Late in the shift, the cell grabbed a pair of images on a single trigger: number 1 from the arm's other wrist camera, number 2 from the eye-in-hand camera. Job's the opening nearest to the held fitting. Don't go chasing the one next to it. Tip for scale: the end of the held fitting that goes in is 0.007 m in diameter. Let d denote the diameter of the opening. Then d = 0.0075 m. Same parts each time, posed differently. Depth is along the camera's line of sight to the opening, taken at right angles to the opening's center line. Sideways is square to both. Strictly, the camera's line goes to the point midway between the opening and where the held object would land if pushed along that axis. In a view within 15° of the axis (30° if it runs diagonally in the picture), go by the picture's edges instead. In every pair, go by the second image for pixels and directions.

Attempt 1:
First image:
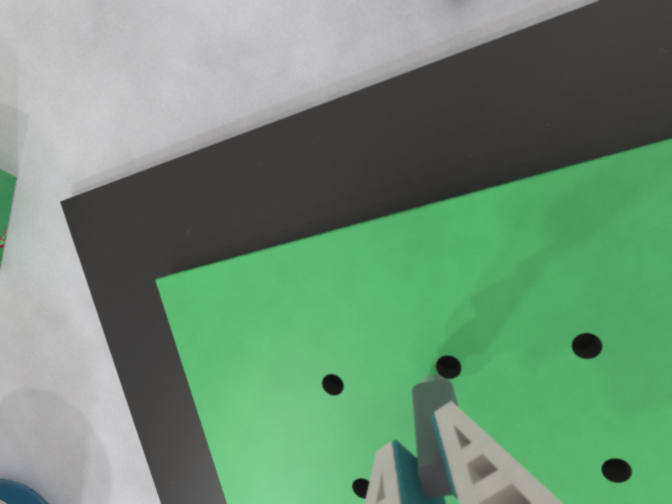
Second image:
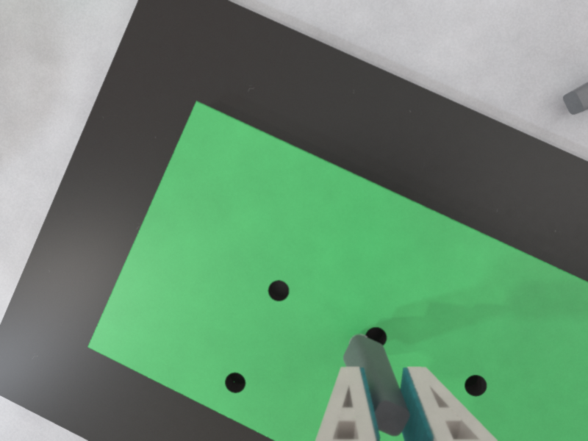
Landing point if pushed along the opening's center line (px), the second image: [358, 340]
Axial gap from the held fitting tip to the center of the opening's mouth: 3 mm

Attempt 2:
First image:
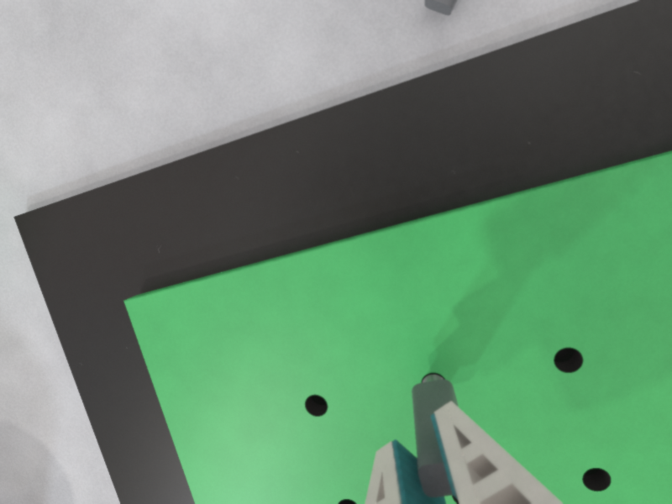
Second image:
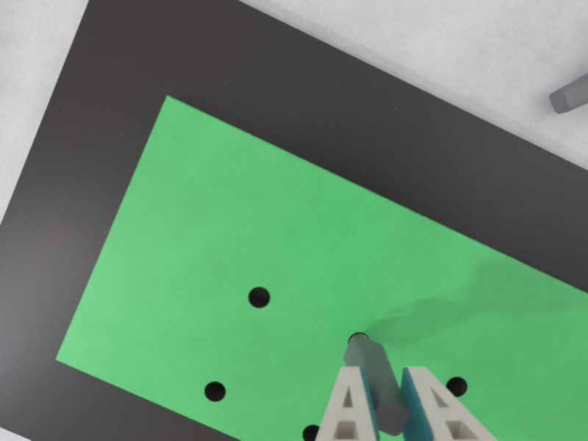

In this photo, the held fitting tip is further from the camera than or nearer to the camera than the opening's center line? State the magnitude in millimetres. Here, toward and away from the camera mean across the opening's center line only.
0 mm
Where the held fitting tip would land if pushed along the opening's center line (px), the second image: [359, 342]
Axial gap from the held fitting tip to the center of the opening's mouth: 0 mm
